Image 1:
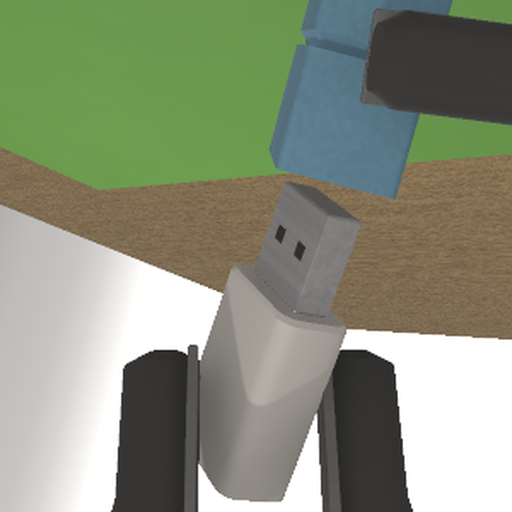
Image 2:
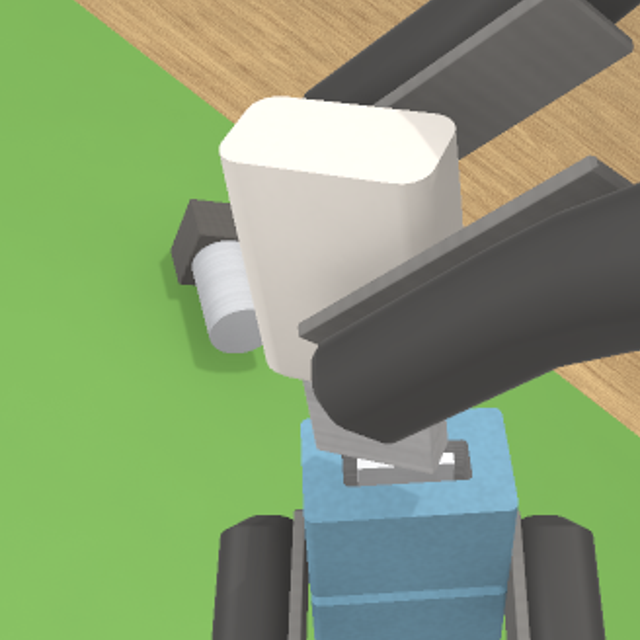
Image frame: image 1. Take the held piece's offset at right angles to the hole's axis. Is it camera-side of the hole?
No.

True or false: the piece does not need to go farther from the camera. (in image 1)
True

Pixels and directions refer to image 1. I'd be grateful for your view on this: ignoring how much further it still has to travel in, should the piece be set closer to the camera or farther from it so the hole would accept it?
closer

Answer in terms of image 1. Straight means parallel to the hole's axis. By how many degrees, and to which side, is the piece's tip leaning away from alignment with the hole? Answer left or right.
4 degrees, right

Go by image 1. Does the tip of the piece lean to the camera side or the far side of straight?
It leans to the camera side, by 5°.

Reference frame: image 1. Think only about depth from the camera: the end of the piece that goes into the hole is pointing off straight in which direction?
Toward the camera

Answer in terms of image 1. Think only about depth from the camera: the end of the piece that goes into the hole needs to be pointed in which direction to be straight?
Away from the camera
